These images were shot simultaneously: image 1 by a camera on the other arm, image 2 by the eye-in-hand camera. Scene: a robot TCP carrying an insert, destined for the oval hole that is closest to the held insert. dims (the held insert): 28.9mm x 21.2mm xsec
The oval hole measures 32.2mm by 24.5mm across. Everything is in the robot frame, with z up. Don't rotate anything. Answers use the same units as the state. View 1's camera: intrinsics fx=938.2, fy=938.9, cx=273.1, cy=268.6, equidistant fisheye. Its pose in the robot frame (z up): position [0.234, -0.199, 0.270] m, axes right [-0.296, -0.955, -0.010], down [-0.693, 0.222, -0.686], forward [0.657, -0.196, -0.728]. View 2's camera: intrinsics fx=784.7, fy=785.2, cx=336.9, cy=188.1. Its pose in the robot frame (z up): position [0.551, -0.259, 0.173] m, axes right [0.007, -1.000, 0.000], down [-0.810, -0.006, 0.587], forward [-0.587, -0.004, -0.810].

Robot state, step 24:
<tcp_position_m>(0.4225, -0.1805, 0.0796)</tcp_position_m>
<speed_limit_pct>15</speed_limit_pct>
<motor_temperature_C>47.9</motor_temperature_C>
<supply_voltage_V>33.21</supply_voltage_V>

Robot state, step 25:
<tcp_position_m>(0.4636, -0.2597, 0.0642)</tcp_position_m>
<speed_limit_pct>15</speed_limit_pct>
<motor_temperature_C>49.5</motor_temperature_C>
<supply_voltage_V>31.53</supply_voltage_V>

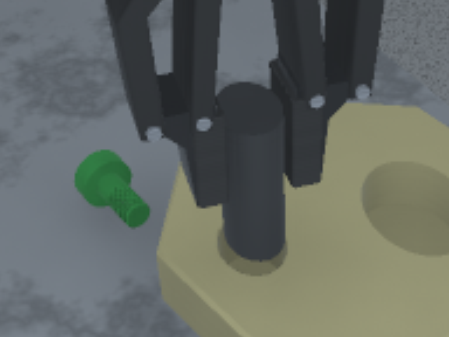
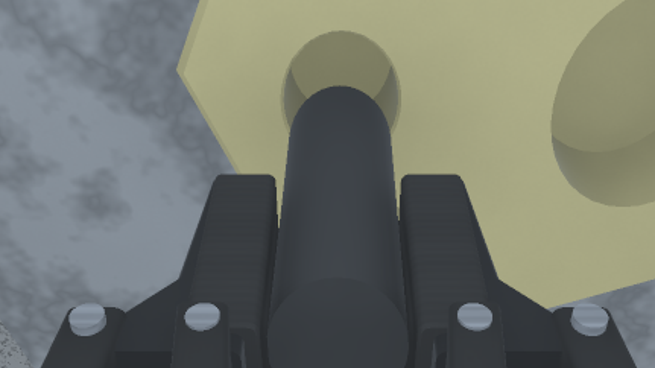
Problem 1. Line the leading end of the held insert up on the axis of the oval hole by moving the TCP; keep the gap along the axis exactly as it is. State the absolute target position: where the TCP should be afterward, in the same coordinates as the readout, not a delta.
(0.4684, -0.2599, 0.0642)

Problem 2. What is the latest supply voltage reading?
31.53 V
